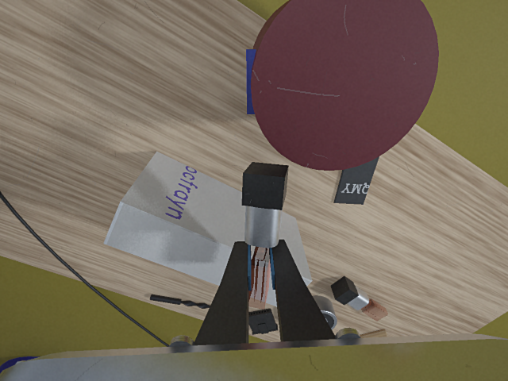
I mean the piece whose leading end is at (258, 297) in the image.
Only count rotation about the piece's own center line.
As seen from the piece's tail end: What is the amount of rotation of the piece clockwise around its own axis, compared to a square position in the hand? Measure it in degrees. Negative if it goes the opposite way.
12

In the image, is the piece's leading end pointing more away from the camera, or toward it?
Away
